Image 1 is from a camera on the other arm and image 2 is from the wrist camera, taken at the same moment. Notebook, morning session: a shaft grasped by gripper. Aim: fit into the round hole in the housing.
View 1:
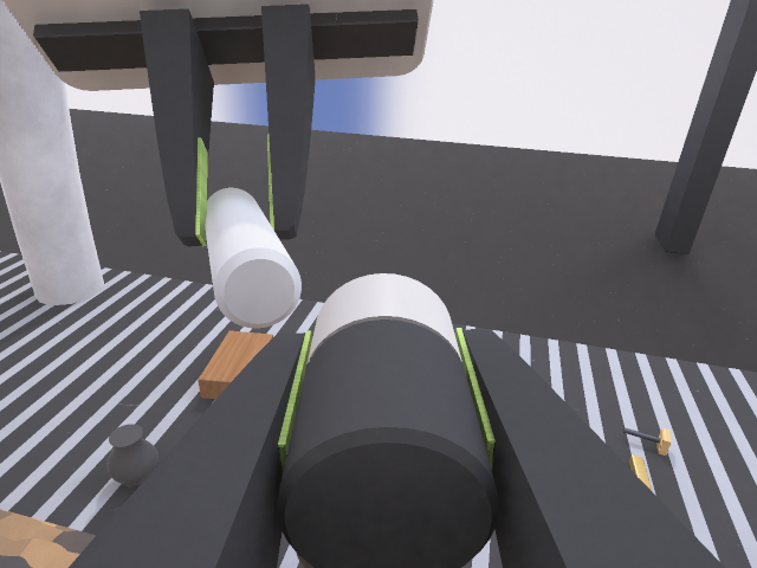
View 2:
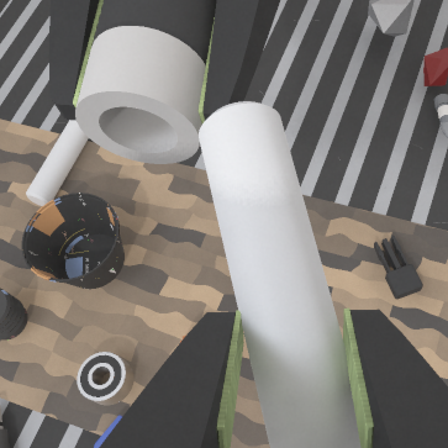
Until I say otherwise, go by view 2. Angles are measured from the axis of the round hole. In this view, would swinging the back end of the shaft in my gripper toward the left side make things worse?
No

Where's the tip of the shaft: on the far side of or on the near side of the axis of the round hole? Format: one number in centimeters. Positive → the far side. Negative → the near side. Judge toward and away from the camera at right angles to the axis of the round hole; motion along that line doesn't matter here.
-1.8

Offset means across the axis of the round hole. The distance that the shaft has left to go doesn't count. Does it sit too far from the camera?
No.

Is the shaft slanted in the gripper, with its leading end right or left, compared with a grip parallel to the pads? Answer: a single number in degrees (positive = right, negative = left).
-13
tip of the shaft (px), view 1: [260, 292]
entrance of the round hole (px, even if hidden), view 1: [383, 336]
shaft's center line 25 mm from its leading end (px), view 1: [248, 258]
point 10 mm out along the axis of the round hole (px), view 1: [383, 315]
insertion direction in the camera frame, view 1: [-0.01, 0.43, -0.90]
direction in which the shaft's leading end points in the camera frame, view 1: [0.32, 0.35, -0.88]
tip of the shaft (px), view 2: [238, 122]
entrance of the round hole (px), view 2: [138, 131]
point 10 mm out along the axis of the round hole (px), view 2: [131, 165]
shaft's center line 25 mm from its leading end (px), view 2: [263, 218]
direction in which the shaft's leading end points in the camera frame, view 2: [-0.24, -0.93, 0.27]
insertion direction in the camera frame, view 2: [0.10, -0.95, 0.31]
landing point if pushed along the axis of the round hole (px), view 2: [239, 112]
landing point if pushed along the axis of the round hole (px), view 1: [257, 297]

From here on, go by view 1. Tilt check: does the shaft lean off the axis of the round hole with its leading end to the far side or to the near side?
near side
